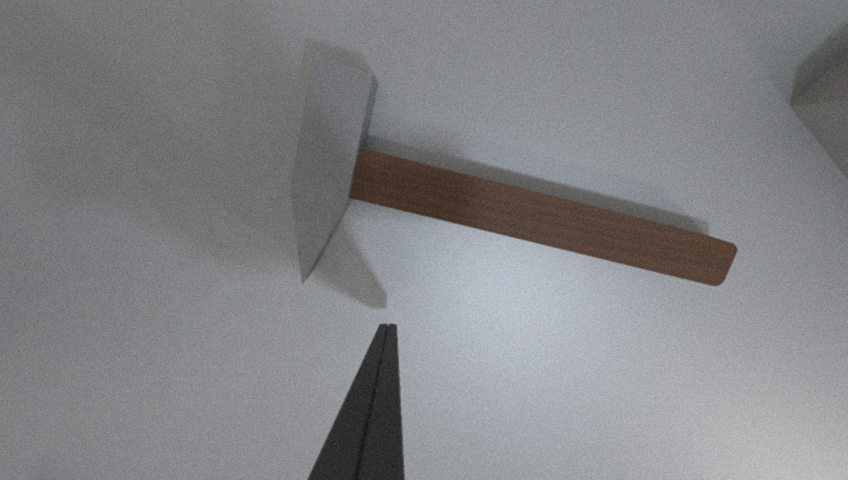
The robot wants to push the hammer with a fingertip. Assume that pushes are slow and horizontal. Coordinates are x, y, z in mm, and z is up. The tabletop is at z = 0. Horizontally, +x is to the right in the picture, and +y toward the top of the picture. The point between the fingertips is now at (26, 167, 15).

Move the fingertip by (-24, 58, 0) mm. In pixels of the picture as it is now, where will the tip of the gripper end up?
(318, 184)

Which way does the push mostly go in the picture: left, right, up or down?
up

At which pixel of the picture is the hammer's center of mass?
(356, 166)

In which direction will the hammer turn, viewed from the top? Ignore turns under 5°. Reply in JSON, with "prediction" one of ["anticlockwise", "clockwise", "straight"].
{"prediction": "clockwise"}

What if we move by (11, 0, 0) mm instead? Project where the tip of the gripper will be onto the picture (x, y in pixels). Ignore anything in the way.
(416, 329)
